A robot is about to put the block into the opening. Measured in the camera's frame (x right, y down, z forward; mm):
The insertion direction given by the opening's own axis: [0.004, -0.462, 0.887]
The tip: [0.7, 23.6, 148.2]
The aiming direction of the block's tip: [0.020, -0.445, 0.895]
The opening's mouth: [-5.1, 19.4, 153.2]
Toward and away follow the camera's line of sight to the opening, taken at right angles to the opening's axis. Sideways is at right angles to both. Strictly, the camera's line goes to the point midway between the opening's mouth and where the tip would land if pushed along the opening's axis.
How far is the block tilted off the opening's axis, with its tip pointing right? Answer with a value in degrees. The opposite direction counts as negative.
1
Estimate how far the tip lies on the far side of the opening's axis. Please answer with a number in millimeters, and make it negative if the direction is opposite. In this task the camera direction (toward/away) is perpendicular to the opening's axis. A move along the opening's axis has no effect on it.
1.2
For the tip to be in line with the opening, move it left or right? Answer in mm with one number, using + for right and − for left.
-5.9
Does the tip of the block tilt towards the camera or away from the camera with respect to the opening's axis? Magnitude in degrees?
away, 1°
